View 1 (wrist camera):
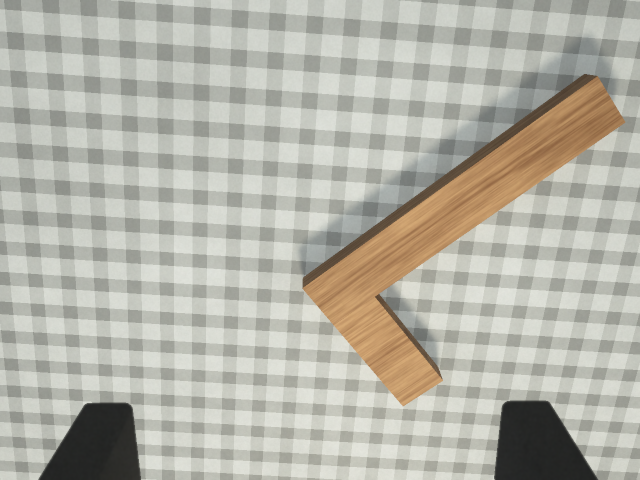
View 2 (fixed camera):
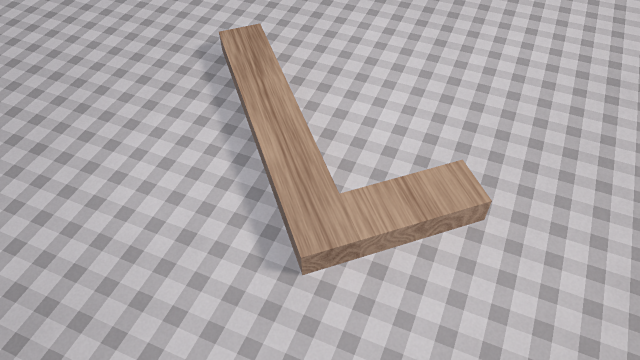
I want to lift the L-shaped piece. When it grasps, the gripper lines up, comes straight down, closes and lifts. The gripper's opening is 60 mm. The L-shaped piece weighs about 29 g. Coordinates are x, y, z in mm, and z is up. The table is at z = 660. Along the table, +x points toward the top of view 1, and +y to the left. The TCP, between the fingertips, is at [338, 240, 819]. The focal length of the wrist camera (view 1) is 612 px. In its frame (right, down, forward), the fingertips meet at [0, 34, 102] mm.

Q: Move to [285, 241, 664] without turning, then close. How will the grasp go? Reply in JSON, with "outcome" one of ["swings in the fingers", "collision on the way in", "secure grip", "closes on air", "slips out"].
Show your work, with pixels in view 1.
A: Open fingertips: [246, 318] and [384, 317]
Their height above the table: 4 mm
Way in: a finger hits the L-shaped piece at [388, 341].
Answer: {"outcome": "collision on the way in"}

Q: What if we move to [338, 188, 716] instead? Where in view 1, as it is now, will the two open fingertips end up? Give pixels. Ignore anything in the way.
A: [383, 240] and [566, 240]

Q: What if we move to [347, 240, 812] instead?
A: [144, 375] and [490, 374]

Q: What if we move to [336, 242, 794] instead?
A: [163, 374] and [452, 373]

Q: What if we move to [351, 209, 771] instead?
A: [323, 265] and [578, 264]
